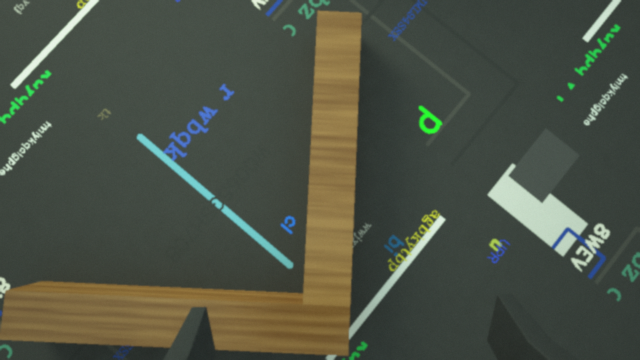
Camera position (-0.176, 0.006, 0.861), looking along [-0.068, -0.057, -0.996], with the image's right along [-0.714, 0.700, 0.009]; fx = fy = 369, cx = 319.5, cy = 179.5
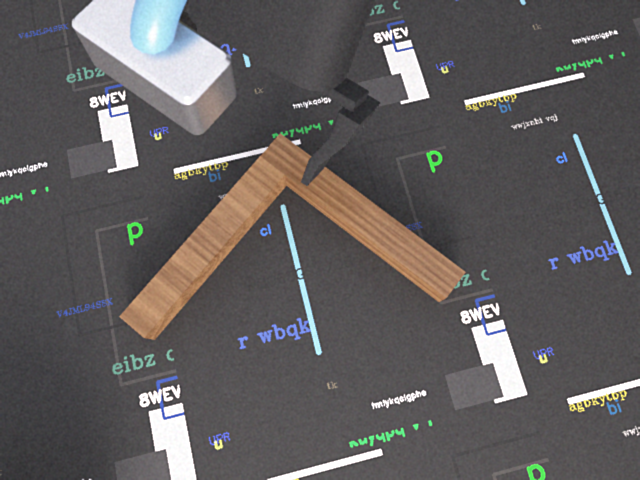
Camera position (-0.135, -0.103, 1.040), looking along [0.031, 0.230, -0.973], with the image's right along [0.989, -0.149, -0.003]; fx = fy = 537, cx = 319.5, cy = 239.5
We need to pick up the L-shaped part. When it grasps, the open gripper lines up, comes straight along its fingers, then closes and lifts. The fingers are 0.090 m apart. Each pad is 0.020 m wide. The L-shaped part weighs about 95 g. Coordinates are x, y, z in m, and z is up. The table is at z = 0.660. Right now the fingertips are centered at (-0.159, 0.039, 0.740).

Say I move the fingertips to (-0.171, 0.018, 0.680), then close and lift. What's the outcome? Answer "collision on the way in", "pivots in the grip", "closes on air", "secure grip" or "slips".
secure grip
